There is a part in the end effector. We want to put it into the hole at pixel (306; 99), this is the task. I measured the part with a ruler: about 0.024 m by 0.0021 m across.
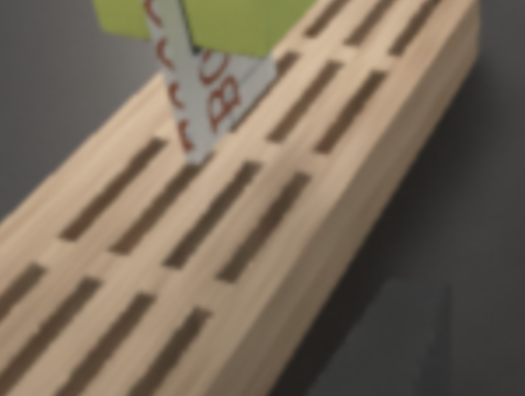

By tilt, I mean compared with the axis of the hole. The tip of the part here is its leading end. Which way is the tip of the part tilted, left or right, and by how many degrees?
Right, 3.4 degrees

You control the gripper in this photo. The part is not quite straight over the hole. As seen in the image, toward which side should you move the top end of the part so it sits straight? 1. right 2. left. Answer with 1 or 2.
1

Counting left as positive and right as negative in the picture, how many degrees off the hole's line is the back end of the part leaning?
3.4°

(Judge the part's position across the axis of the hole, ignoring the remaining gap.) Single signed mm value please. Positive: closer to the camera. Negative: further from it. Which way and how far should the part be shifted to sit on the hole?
-16

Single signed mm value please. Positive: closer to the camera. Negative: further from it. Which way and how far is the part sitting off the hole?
16

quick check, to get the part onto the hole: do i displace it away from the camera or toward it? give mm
away from the camera, 16 mm

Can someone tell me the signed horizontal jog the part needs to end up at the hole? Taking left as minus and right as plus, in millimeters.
+12 mm

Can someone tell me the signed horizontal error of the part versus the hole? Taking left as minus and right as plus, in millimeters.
-12 mm

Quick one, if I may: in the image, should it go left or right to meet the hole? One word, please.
right
